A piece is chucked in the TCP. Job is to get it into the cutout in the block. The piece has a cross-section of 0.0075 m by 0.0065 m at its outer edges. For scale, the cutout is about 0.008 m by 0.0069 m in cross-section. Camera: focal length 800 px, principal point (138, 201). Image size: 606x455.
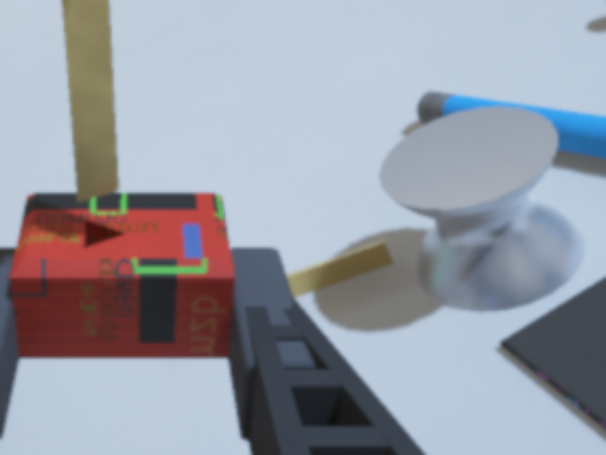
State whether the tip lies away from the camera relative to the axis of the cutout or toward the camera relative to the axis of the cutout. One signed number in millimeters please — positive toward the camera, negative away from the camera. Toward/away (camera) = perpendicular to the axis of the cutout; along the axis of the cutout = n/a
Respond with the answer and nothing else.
-2
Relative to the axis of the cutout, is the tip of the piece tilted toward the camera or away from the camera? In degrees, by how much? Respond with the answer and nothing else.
Toward, 6.1 degrees
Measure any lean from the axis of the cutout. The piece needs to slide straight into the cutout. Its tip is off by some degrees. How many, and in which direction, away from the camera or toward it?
6.1 degrees, toward the camera.
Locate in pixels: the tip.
(92, 191)
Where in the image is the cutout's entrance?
(98, 233)
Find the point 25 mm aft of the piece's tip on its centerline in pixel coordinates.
(82, 40)
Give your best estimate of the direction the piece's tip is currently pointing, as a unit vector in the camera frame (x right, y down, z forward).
[0.03, 0.88, 0.47]
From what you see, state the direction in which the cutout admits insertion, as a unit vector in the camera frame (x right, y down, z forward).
[0.00, 0.83, 0.56]
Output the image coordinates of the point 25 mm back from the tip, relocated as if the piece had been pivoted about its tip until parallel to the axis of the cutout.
(86, 46)
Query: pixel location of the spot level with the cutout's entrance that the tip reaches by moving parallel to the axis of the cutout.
(93, 228)
